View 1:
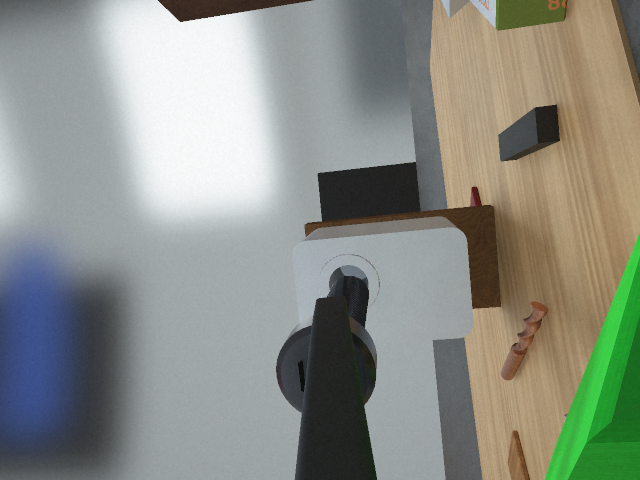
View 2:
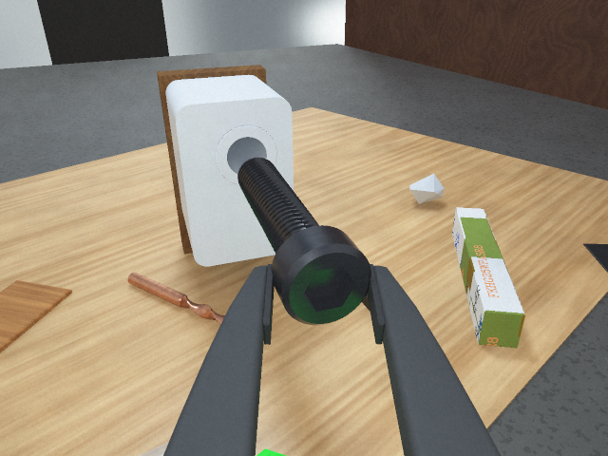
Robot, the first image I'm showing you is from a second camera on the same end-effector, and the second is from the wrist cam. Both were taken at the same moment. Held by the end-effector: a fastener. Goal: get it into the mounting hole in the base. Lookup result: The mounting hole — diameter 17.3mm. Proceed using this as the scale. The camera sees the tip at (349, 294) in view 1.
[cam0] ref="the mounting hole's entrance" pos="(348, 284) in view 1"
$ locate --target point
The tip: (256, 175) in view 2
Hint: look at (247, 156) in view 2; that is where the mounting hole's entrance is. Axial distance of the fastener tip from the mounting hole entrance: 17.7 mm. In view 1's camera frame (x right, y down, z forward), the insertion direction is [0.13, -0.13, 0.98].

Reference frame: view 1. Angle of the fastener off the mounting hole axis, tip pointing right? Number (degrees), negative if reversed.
0

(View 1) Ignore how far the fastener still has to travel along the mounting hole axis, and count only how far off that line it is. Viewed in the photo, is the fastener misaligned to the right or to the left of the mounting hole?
Right
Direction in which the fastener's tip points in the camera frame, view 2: [-0.31, -0.44, 0.84]
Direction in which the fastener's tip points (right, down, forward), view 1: [0.13, -0.13, 0.98]
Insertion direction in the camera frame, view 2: [-0.31, -0.44, 0.84]
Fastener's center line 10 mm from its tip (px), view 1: (347, 300)
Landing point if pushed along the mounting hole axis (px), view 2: (247, 160)
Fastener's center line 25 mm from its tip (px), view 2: (272, 200)
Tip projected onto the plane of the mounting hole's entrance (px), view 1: (352, 284)
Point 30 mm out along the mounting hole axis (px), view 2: (264, 182)

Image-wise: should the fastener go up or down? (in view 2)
Up

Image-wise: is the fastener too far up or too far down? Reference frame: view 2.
Too far down
